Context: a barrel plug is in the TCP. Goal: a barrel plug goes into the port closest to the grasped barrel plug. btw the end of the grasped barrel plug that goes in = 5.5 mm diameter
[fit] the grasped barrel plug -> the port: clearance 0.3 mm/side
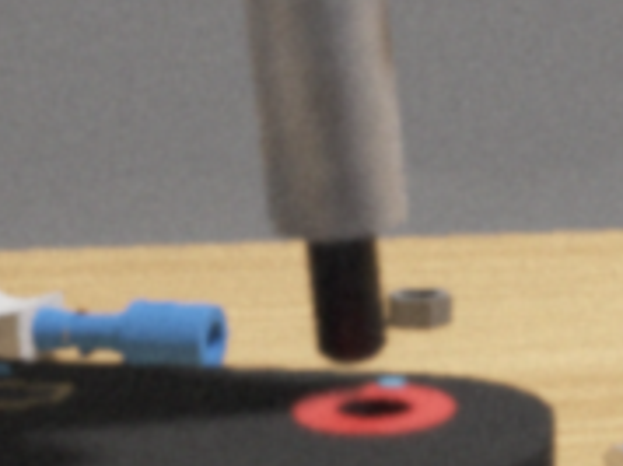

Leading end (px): [353, 356]
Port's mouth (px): [374, 408]
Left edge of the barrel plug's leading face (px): [327, 358]
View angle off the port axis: 73.3°
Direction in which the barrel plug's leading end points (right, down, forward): [0.05, 0.96, 0.29]
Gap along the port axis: 2.5 mm
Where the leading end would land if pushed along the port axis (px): [353, 388]
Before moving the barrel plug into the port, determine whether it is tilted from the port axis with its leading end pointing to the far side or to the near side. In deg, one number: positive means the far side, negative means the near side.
+6.5
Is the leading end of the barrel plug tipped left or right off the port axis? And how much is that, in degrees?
4.7° right
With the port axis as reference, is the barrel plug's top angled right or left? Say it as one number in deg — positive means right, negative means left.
-4.7
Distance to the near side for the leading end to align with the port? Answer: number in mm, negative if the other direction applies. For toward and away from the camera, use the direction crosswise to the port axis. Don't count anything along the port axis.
+5.5
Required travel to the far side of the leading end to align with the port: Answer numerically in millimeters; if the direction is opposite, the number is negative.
-5.5
